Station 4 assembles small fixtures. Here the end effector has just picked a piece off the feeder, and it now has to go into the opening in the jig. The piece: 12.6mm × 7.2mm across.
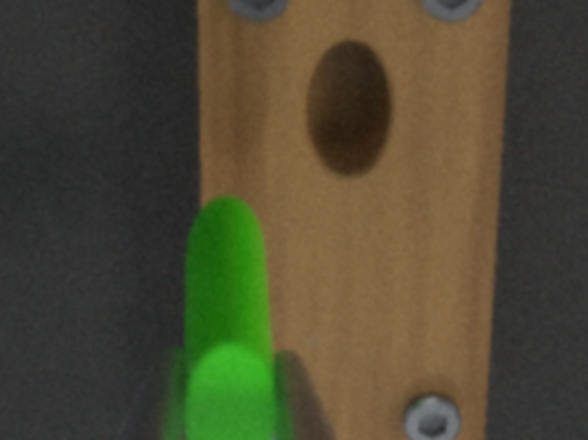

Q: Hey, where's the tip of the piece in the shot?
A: [225, 258]
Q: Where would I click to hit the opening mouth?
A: [348, 110]
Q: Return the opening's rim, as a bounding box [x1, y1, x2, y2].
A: [306, 42, 390, 175]
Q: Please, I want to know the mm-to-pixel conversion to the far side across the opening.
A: 10.1
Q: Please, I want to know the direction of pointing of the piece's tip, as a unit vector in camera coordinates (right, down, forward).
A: [-0.03, -0.46, 0.89]
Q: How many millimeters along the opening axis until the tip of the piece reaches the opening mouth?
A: 9.4 mm
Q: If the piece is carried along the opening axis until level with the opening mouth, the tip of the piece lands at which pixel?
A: [226, 218]
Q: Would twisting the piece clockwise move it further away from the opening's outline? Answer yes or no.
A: Yes
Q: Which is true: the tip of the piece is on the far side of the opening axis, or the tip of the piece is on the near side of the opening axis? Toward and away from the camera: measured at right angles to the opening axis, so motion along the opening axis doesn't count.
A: Far side
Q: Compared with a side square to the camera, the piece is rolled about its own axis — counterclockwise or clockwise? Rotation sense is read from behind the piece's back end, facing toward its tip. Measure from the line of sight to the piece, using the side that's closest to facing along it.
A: Clockwise
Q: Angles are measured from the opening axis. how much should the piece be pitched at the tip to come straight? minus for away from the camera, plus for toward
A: -1.8°
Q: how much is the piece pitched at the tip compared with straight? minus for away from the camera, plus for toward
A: +1.8°
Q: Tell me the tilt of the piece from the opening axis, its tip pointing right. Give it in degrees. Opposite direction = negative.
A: -1.4
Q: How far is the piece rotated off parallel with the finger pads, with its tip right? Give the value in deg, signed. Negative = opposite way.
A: -1.5
